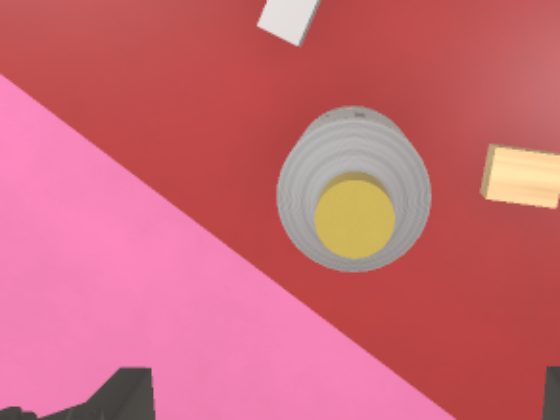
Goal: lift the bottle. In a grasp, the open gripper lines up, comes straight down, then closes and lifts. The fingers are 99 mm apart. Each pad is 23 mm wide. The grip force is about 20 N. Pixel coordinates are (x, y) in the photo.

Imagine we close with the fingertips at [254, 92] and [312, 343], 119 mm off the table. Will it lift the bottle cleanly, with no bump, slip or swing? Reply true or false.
false
